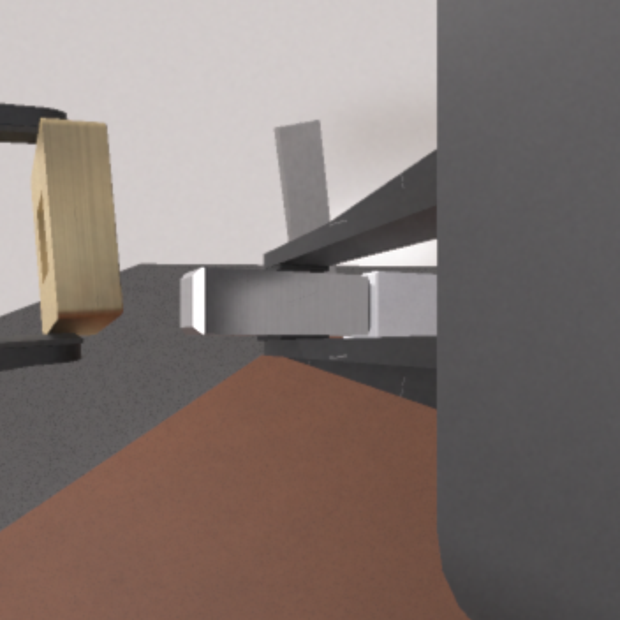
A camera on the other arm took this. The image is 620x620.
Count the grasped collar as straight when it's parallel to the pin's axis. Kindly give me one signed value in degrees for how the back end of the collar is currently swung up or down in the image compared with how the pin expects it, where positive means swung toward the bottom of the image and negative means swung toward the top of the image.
+4°
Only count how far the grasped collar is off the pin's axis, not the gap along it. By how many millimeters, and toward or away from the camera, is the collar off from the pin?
5.1 mm toward the camera.
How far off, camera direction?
5.1 mm too close to the camera.
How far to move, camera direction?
5.1 mm away from the camera.
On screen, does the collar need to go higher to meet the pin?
No
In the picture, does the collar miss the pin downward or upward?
It misses upward in the picture.
